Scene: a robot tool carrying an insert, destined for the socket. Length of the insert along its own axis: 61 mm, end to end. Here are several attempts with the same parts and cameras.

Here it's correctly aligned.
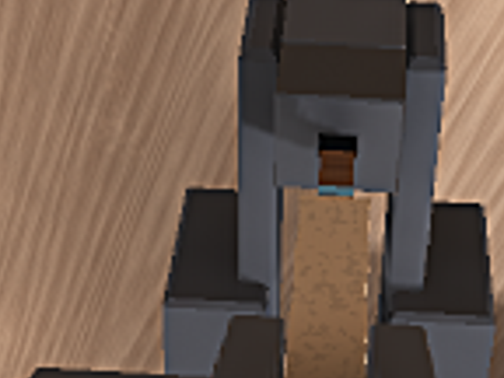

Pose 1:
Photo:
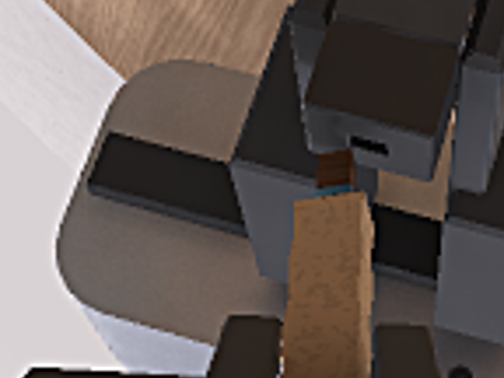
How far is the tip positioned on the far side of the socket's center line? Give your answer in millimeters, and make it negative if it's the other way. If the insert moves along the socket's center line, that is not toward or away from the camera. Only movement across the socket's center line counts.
4.2

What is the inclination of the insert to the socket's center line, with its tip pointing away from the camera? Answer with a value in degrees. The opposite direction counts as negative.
33

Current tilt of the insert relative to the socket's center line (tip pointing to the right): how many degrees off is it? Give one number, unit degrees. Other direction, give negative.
-9

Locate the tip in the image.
[337, 159]

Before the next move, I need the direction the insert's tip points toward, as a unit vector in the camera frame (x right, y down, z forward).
[0.05, -0.61, 0.79]
